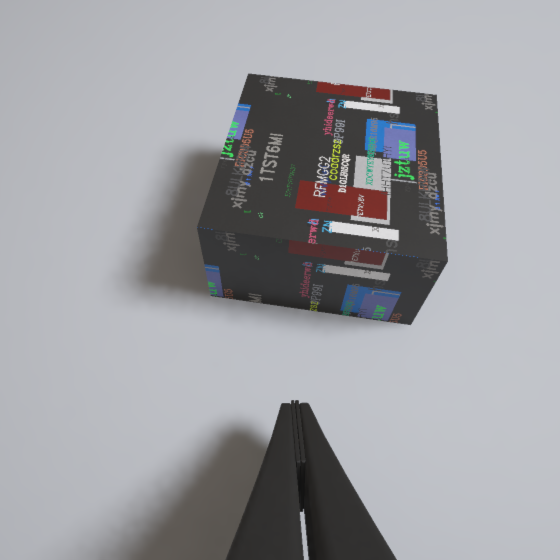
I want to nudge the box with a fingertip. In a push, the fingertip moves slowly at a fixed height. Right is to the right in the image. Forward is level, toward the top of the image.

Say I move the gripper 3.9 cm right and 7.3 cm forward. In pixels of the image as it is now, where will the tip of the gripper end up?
(390, 237)

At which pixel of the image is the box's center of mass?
(325, 193)

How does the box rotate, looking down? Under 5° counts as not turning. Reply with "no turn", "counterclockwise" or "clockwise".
counterclockwise

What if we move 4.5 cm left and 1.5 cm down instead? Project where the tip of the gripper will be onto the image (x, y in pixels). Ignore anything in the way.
(155, 434)

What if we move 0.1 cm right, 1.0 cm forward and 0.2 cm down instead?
(297, 394)

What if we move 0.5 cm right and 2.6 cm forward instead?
(306, 345)

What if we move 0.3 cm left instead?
(283, 422)

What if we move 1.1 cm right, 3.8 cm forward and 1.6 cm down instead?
(319, 333)
